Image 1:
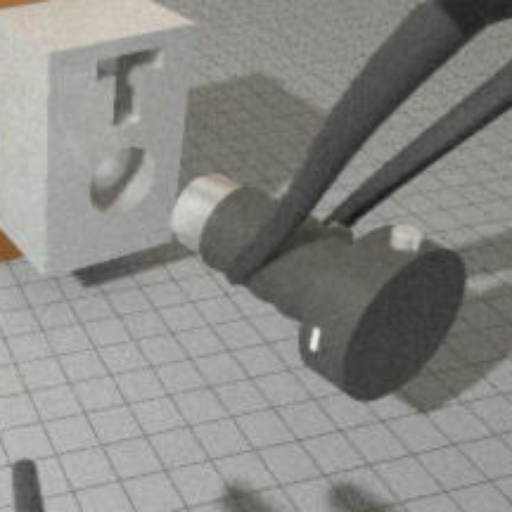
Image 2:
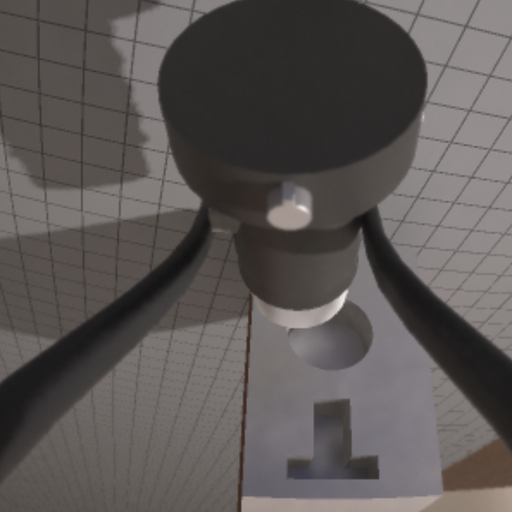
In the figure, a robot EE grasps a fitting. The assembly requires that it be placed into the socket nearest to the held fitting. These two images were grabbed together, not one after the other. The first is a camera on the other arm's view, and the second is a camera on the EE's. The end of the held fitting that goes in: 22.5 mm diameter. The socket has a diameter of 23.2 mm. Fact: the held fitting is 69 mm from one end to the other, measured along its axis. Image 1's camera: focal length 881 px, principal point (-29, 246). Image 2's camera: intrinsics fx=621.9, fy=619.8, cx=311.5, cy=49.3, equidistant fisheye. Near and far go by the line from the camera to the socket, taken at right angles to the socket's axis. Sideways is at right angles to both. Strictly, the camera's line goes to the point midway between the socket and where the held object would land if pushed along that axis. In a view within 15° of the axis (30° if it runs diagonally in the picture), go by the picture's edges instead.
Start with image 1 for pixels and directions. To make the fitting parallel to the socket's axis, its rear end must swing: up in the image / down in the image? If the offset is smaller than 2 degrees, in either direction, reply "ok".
down
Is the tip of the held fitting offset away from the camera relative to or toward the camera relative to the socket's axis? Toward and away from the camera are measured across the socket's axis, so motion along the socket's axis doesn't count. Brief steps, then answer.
Image 1: tip at (200, 208), socket at (122, 181)
Image 2: tip at (299, 287), socket at (330, 331)
Let g be the gap along the axis, d the offset away from image 1's camera, and s the offset downward in image 1
s ≈ -8.1 mm
In image 1 it looks 22.3 mm out along the axis: 0.69 g + 0.73 d + 0.02 s = 22.3
In image 2 it looks -9.9 mm across the axis (right is positive): -0.88 d + 0.48 s = -9.9
Solving: g = 25.3 mm, d = 6.8 mm
Final answer: away
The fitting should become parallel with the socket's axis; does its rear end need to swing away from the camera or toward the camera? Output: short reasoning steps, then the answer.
Tip at (200, 208)
50 mm back along its center line: (339, 289)
If it were straight, that would be at (322, 301)
The difference has a component of 5.1 px away from the camera
At about 2.29 px/mm, that's 5.1 / 2.29 = 2.2 mm
Its rear end leans asin(2.2 / 50) = 3° that way, so its tip points toward the camera
Final answer: toward
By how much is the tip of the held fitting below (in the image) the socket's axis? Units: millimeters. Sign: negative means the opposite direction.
-8.1
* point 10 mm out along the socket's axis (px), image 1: (140, 196)
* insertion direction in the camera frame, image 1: [-0.40, -0.49, 0.77]
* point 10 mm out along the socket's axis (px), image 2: (335, 315)
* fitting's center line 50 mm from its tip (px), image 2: (294, 150)
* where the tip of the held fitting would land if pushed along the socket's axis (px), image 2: (291, 333)
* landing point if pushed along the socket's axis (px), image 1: (151, 170)
